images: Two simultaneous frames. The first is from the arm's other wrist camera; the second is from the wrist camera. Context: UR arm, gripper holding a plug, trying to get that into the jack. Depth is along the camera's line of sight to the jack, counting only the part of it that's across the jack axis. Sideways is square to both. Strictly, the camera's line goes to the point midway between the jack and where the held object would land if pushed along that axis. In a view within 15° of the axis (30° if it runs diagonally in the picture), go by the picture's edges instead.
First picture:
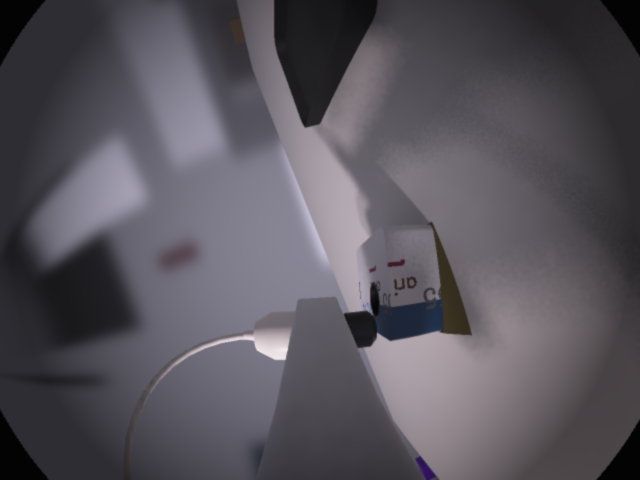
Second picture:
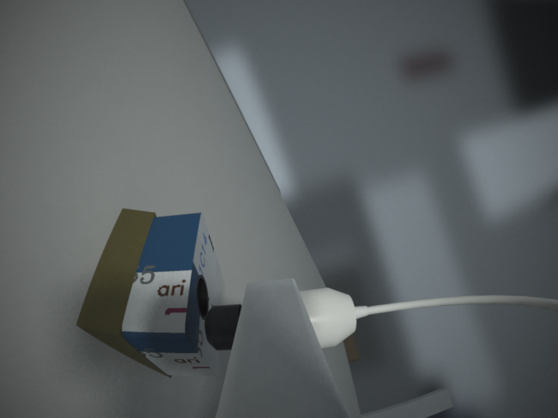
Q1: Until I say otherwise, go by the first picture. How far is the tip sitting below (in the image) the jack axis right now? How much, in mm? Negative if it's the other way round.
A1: +13
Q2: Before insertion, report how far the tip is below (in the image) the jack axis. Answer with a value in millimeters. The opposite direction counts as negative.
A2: +13
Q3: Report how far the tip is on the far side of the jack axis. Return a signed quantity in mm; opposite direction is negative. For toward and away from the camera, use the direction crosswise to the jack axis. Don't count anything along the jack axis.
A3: -18
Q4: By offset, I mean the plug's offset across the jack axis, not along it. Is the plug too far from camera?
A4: No
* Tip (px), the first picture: (373, 327)
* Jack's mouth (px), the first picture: (374, 300)
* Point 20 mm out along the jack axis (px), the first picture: (335, 304)
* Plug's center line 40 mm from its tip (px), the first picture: (278, 335)
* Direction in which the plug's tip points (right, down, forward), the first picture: [1.00, -0.06, 0.05]
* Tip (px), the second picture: (209, 328)
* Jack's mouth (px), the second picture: (202, 297)
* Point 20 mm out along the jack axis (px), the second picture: (250, 294)
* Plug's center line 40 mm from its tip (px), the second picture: (325, 317)
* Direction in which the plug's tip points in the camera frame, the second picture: [-0.99, 0.10, -0.04]
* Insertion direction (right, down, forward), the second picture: [-0.99, 0.10, -0.04]
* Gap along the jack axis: 6 mm
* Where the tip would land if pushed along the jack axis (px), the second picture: (191, 328)
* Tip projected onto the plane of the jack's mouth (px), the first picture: (387, 325)
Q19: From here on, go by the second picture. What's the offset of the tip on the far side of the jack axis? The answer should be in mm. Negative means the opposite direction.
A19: -19
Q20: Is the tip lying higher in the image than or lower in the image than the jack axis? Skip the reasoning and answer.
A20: Lower
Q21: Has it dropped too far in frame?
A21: Yes
